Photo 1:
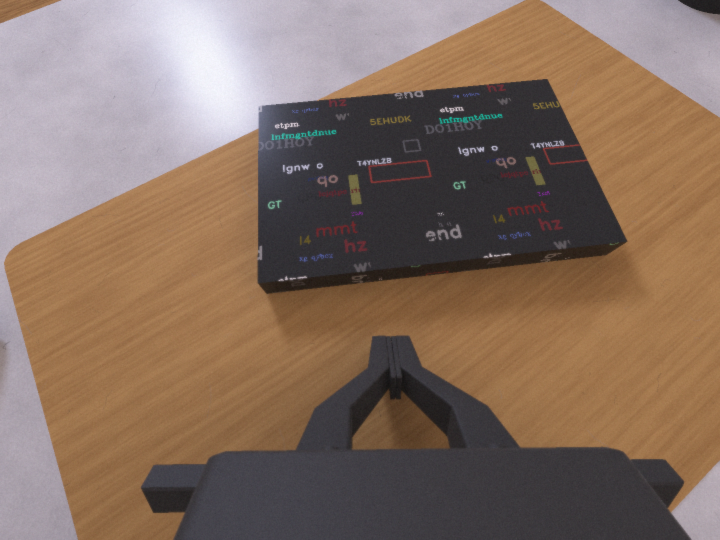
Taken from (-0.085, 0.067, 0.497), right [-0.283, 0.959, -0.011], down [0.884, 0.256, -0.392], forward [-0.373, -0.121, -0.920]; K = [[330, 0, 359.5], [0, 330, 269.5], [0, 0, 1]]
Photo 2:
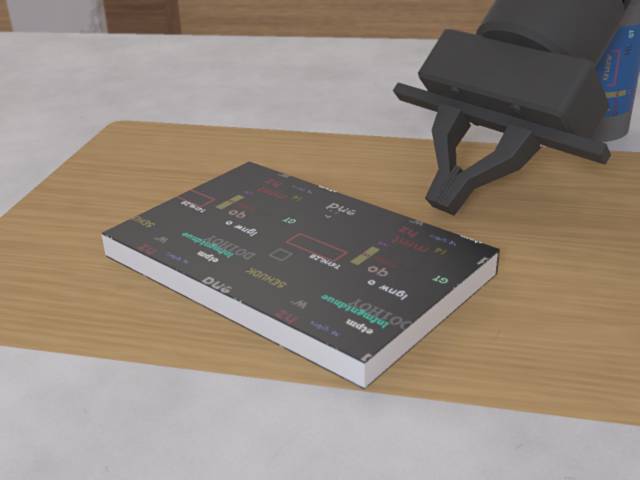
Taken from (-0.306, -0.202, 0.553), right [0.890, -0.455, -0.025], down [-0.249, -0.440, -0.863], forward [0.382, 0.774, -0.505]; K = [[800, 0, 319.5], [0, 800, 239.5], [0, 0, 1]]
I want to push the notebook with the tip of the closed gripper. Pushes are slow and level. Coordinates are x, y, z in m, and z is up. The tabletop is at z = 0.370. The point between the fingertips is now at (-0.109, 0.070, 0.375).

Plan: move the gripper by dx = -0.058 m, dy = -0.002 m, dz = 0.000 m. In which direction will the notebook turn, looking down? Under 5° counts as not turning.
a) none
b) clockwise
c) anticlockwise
a
